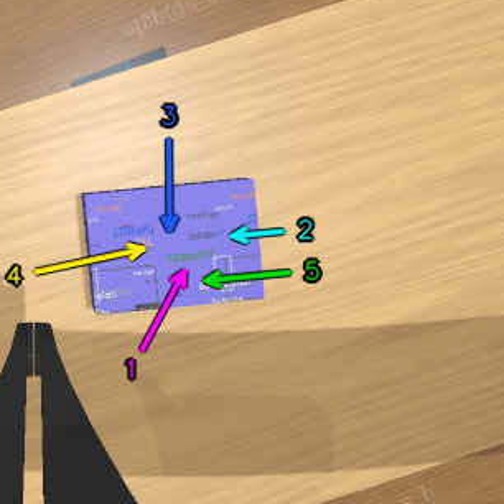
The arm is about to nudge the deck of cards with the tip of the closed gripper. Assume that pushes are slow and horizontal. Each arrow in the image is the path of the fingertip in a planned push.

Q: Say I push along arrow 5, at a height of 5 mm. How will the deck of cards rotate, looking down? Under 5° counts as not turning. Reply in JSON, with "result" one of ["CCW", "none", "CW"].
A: {"result": "CW"}

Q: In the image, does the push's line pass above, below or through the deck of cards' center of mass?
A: Below it

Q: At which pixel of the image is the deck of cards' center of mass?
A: [170, 244]
